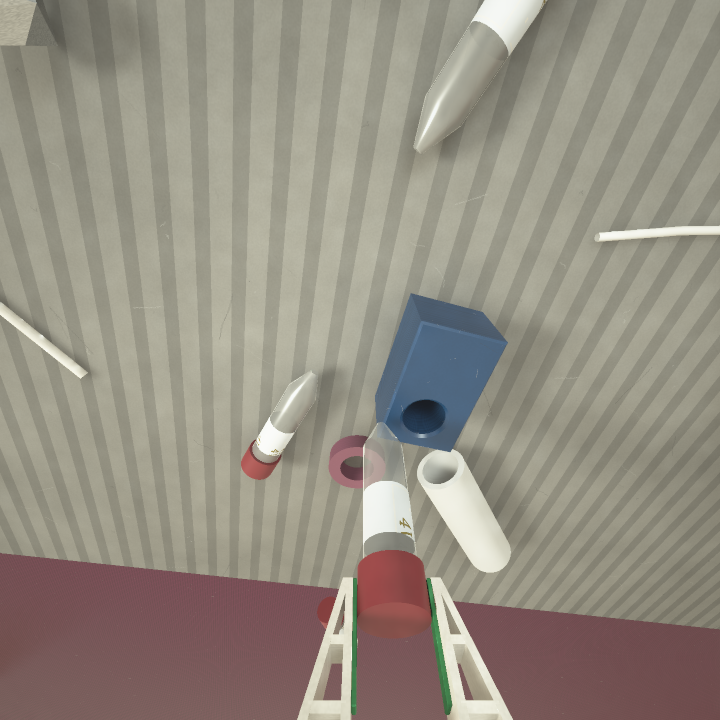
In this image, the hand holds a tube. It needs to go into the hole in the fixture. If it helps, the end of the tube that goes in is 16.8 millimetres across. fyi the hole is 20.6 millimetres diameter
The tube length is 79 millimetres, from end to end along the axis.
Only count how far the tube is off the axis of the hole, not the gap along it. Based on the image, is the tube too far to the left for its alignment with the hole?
Yes
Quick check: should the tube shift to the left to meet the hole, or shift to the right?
It should shift to the right.
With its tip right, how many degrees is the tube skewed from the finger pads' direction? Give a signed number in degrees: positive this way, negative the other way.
0
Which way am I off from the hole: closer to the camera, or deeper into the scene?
Closer to the camera.
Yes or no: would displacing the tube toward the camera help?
No
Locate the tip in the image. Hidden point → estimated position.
x=381, y=425
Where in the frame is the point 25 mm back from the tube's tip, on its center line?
x=383, y=467
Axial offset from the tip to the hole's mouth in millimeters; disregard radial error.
4.7 mm
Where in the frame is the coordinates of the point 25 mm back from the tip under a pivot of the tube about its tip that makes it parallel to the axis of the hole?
x=384, y=465
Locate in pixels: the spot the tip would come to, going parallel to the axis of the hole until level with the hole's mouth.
x=380, y=418
